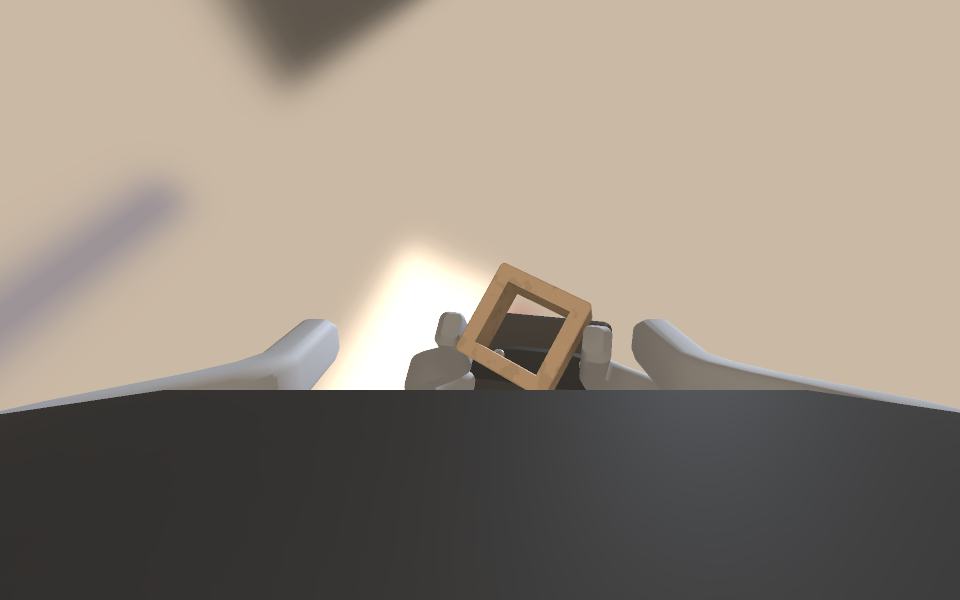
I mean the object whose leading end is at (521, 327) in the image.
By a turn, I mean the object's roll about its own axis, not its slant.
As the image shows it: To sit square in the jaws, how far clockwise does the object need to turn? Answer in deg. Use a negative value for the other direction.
-22
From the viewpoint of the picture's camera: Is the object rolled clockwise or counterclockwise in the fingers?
Clockwise
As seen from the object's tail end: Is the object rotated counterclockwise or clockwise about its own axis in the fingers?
Counterclockwise
